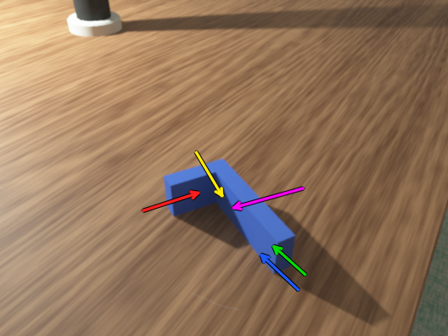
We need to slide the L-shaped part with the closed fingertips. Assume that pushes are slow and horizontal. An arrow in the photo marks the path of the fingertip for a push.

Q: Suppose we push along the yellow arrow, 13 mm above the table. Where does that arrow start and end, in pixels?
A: From [196, 152] to [222, 195]

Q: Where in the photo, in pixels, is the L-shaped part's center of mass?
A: [230, 205]

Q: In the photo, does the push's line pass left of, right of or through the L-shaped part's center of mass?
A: Through it

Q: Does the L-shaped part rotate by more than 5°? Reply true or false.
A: false
